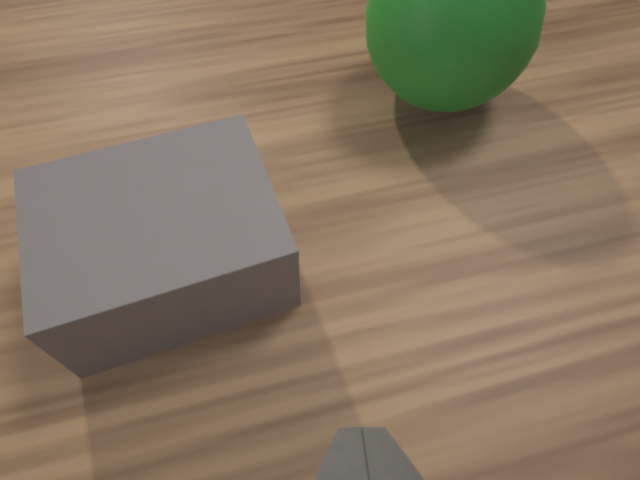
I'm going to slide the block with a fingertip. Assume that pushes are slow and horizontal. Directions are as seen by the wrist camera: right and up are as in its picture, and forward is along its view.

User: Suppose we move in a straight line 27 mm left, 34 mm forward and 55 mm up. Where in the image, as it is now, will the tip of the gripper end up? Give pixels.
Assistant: (249, 186)

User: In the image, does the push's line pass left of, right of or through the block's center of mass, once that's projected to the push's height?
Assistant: Right of it

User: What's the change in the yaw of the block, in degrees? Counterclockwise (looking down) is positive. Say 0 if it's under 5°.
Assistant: 38
